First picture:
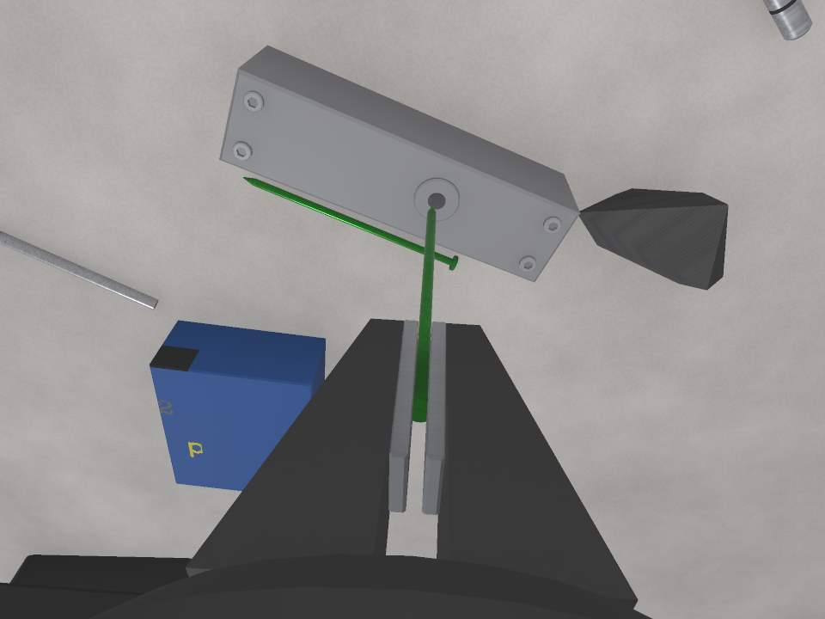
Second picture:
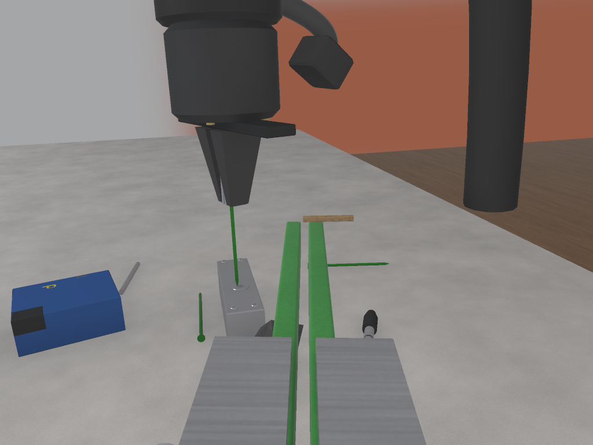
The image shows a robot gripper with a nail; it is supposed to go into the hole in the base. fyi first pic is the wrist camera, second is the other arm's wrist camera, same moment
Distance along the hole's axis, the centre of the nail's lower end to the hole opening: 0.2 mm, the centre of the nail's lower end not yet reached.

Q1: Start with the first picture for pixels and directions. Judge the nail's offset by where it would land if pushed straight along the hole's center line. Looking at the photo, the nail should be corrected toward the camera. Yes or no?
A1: Yes
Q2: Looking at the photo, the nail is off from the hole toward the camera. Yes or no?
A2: No
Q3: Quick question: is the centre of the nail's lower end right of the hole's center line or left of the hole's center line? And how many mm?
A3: Left, 1.1 mm
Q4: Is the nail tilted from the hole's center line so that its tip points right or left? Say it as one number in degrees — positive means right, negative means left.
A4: 0.0
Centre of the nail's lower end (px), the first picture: (432, 207)
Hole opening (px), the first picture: (436, 201)
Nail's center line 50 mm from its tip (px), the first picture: (425, 321)
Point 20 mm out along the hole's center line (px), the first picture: (435, 238)
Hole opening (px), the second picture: (240, 286)
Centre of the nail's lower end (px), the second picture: (237, 286)
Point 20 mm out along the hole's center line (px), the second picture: (238, 259)
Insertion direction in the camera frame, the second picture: [0.03, 0.96, 0.29]
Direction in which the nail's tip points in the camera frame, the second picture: [0.03, 0.96, 0.29]
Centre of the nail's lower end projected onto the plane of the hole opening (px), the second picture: (237, 286)
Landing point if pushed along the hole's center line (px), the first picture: (432, 207)
